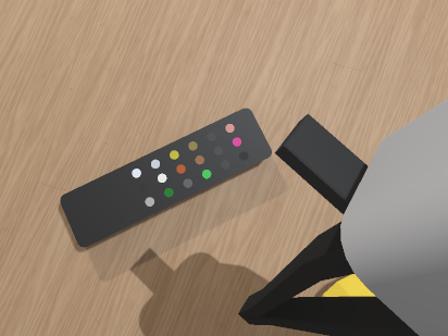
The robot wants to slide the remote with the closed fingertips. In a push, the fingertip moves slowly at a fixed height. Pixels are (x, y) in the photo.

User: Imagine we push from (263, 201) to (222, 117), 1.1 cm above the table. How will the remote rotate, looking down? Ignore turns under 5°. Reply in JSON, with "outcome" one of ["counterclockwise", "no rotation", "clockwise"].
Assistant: {"outcome": "counterclockwise"}
